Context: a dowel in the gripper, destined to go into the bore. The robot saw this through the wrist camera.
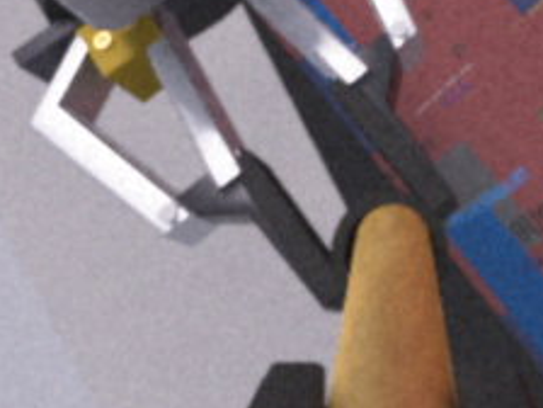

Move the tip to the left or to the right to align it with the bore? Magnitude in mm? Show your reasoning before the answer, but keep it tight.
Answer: Tip at (393, 241), bore at (389, 252)
Gap along the axis ≈ 2.2 mm
Pushed straight in, it lands at (393, 240)
Its miss has a component of 3.2 px to the right
Scale that way ≈ 5.2 px/mm
Offset = 3.2 / 5.2 = 0.6 mm
=> left, 0.6 mm
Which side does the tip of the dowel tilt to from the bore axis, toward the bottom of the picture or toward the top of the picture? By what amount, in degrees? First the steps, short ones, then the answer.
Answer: Tip at (393, 241)
50 mm back along its center line: (392, 373)
If it were straight, that would be at (394, 256)
The difference has a component of 119.2 px toward the bottom of the picture
At about 9.32 px/mm, that's 119.2 / 9.32 = 12.8 mm
Its tail end leans asin(12.8 / 50) = 15° that way, so its tip points toward the top of the picture
=> up, 15°
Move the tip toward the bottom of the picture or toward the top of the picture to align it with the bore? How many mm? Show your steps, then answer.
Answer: Tip at (393, 241), bore at (389, 252)
Gap along the axis ≈ 2.2 mm
Pushed straight in, it lands at (393, 240)
Its miss has a component of 11.5 px toward the top of the picture
Scale that way ≈ 5.53 px/mm
Offset = 11.5 / 5.53 = 2.1 mm
=> down, 2.1 mm
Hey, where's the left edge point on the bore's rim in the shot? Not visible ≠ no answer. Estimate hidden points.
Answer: (347, 252)
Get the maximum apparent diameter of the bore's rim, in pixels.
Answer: 89 px
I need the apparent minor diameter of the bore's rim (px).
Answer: 83 px
